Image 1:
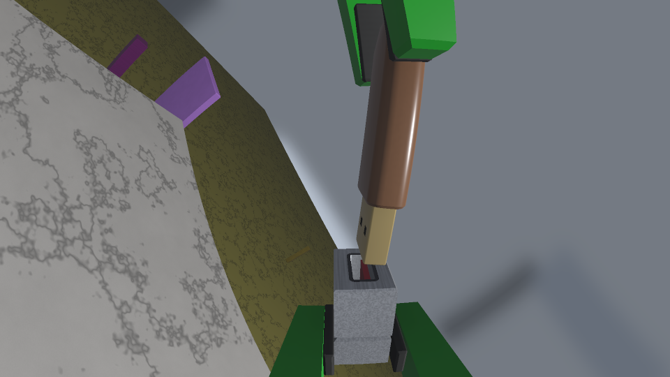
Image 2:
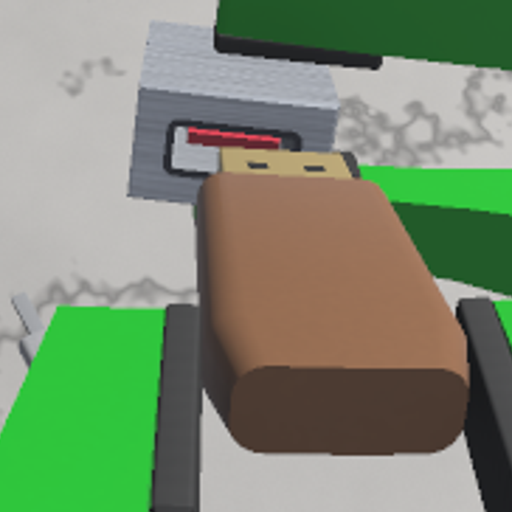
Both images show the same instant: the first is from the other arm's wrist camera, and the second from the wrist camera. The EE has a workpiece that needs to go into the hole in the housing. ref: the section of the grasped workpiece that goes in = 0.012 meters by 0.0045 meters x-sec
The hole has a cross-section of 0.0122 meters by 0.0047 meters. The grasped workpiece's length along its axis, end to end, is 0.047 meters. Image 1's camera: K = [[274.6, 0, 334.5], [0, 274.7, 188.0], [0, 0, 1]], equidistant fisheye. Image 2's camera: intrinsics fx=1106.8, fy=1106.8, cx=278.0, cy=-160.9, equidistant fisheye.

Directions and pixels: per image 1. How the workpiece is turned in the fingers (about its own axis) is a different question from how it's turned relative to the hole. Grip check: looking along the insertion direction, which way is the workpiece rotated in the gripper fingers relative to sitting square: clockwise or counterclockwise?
Clockwise
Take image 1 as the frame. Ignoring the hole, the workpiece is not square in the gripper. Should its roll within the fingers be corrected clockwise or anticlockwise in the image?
Anticlockwise
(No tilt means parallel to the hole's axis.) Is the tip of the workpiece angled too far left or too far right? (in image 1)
Too far left
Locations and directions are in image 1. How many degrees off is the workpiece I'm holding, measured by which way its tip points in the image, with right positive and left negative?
-7°
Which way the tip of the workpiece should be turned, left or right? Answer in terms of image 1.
It should be turned to the right.
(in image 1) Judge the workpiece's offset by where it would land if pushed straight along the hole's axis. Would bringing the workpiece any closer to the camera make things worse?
Yes
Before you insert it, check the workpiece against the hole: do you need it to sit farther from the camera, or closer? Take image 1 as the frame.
Farther
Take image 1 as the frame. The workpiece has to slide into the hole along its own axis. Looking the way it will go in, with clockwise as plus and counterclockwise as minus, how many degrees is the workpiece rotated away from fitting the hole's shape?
-2°
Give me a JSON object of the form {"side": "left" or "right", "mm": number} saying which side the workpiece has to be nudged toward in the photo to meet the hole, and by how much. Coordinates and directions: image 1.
{"side": "left", "mm": 1.6}
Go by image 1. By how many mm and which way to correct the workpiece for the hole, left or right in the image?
1.6 mm left
